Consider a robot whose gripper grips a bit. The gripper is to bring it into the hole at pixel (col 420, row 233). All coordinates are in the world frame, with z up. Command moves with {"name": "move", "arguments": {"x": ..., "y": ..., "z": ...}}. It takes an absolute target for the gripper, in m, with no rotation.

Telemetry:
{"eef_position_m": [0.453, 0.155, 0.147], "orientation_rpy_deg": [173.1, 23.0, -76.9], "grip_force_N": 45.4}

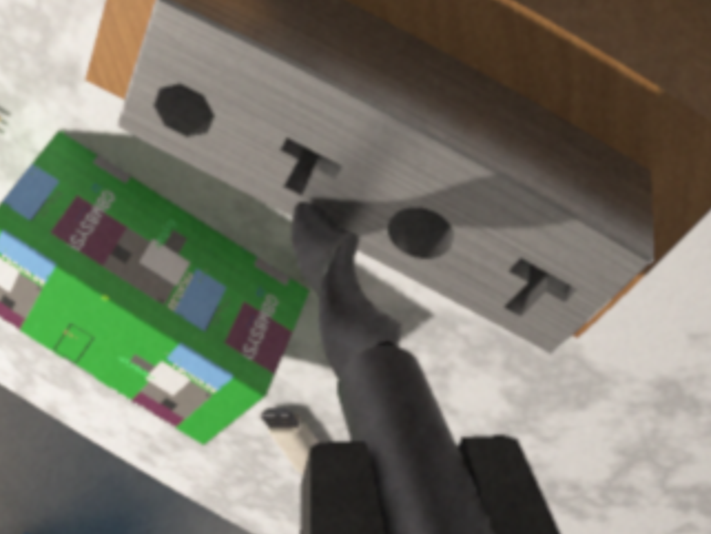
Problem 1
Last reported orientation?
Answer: [173.1, 23.0, -76.9]
